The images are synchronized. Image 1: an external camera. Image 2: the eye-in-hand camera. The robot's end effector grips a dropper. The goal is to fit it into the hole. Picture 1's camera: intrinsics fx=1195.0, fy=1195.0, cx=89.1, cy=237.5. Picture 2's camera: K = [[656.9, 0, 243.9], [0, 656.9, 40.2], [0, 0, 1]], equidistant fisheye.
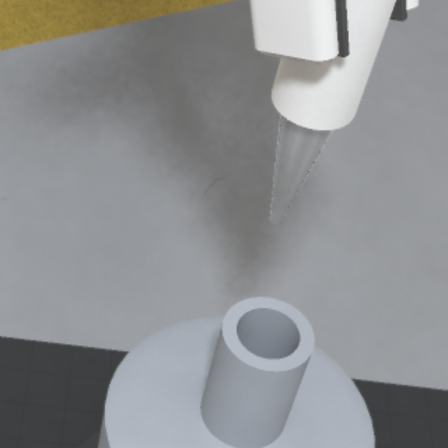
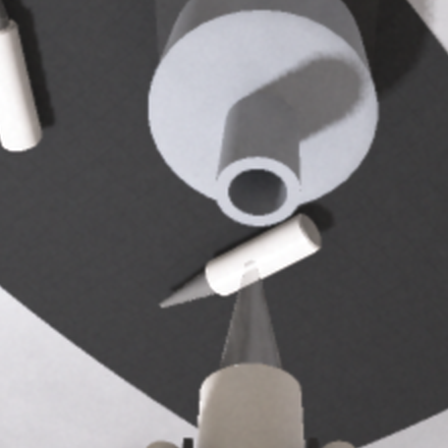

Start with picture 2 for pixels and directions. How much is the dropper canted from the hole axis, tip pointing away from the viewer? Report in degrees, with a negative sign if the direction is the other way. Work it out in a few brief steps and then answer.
Tip at [251, 264]
30 mm back along its center line: [250, 381]
If it were straight, that would be at [242, 381]
The difference has a component of 0.3 px toward the viewer
At about 3.4 px/mm, that's 0.3 / 3.4 = 0.1 mm
Its back end leans asin(0.1 / 30) = 0° that way
So: 0
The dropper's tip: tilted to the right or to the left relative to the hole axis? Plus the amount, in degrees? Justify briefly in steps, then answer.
Tip at [251, 264]
30 mm back along its center line: [250, 381]
If it were straight, that would be at [242, 381]
The difference has a component of 8.0 px to the right
At about 5.97 px/mm, that's 8.0 / 5.97 = 1.3 mm
Its back end leans asin(1.3 / 30) = 2° that way, so its tip points to the left
So: left, 2 degrees
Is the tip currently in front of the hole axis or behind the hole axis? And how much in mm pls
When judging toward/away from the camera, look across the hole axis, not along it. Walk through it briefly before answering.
Picture 2: tip at [251, 264], hole at [257, 192]
Picture 1: tip at [275, 220], hole at [268, 333]
Let g be the gap along the axis, d the offset away from picture 2's camera, and s the offset to the right in picture 2
s ≈ -0.4 mm
In picture 2 it looks 14.7 mm out along the axis: 0.6 g + 0.8 d = 14.7
In picture 1 it looks 23.2 mm out along the axis: 0.64 g - 0.37 d + 0.68 s = 23.2
Solving: g = 33.0 mm, d = -6.4 mm
So: in front, 6.4 mm
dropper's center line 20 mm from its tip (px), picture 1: [297, 150]
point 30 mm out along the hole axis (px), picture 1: [295, 246]
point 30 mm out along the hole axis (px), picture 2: [252, 276]
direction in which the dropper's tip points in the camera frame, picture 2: [0.01, -0.40, 0.92]
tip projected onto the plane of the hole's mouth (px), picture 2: [257, 171]
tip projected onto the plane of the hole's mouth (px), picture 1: [246, 316]
